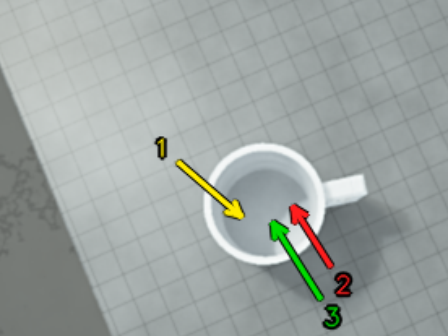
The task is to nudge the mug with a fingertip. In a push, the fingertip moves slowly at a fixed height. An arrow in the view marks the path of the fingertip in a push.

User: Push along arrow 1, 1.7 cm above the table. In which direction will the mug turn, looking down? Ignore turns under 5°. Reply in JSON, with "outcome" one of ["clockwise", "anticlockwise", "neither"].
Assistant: {"outcome": "anticlockwise"}
